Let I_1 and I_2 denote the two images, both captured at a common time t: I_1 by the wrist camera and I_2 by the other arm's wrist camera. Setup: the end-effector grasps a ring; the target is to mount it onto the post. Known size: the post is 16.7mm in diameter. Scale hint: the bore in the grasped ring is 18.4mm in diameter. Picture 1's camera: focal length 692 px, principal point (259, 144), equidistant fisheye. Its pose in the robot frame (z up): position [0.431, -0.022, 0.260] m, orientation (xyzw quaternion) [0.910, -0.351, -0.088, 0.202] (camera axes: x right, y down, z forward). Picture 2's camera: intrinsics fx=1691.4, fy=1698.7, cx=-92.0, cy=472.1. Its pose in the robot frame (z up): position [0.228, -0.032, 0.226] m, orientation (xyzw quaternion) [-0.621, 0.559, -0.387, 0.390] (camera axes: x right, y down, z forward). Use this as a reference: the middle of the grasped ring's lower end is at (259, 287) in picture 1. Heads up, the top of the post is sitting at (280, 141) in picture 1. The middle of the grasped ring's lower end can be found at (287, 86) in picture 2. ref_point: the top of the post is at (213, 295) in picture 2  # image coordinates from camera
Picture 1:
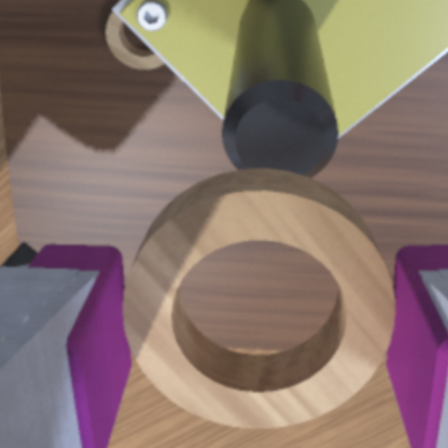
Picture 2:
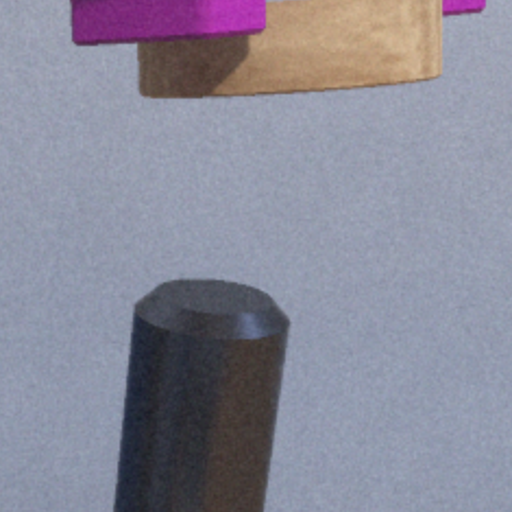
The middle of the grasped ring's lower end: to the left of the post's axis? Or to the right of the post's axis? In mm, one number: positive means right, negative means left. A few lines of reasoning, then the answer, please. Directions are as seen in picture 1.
Leading end at (259, 287), post at (280, 141)
Gap along the axis ≈ 23.6 mm
Pushed straight on, it lands at (262, 188)
Its miss has a component of 18.1 px left
Scale that way ≈ 7.05 px/mm
Offset = 18.1 / 7.05 = 2.6 mm
Final answer: -2.6
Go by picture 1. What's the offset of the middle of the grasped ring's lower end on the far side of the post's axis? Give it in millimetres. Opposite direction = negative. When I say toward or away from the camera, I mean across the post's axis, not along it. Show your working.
Picture 1: leading end at (259, 287), post at (280, 141)
Picture 2: leading end at (287, 86), post at (213, 295)
Let g be the gap along the axis, d the offset away from picture 1's camera, and s the offset to the right in picture 1
s ≈ -2.6 mm
In picture 1 it looks 16.7 mm out along the axis: 0.42 g + 0.91 d + 0.03 s = 16.7
In picture 2 it looks 20.8 mm out along the axis: 0.96 g - 0.16 d + 0.23 s = 20.8
Solving: g = 23.6 mm, d = 7.6 mm
Final answer: 7.6
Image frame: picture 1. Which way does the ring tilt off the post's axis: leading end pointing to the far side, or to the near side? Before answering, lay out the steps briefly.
If it were straight, the ring would be seen about 37° from end-on
It's seen about 26° from end-on
Its rear end leans 37 - 26 = 11° to the near side, so its leading end points to the far side
Final answer: far side
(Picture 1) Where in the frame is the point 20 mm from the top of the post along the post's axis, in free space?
(282, 215)
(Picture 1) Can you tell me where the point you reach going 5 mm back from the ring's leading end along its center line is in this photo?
(259, 307)
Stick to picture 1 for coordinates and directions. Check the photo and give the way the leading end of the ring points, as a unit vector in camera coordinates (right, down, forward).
[0.00, -0.25, 0.97]
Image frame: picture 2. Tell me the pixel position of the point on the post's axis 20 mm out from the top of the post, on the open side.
(236, 107)
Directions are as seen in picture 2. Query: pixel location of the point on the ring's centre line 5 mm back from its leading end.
(286, 33)
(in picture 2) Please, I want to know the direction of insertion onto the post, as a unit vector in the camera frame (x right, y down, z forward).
[-0.04, 0.92, 0.40]
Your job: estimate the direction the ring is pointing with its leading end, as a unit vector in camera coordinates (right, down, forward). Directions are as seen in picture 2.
[0.07, 0.96, 0.25]
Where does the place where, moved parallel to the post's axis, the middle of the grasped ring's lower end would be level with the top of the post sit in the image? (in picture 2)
(257, 318)
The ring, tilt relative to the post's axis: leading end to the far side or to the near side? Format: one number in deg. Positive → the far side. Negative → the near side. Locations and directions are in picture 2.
-7
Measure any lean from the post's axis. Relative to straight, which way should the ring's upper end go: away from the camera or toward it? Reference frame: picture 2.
Its upper end should go toward the camera.
